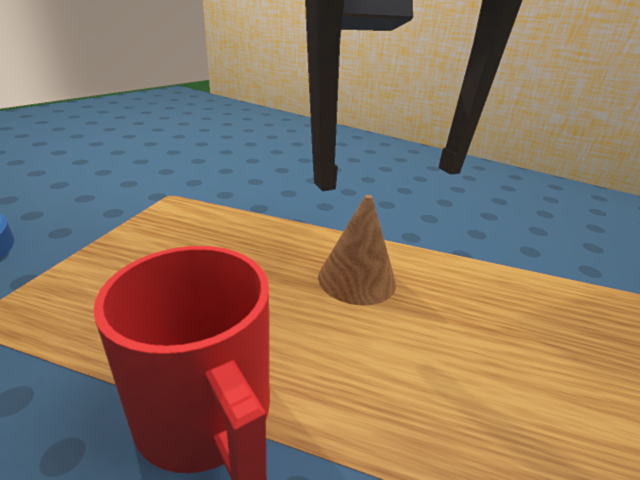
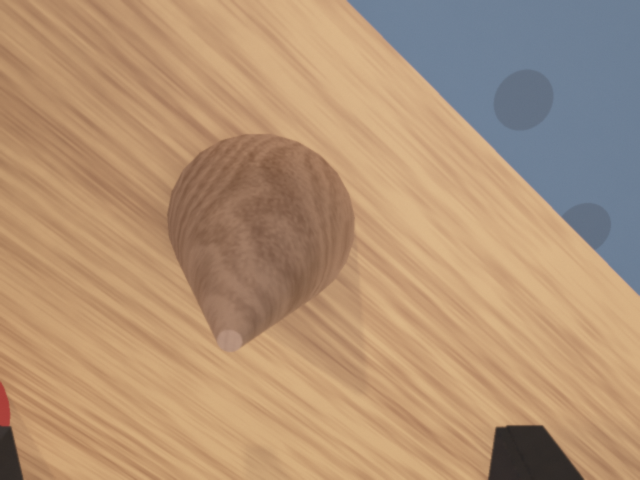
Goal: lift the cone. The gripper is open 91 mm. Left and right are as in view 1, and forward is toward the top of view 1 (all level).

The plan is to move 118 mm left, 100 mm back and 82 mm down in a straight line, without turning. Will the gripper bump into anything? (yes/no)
yes
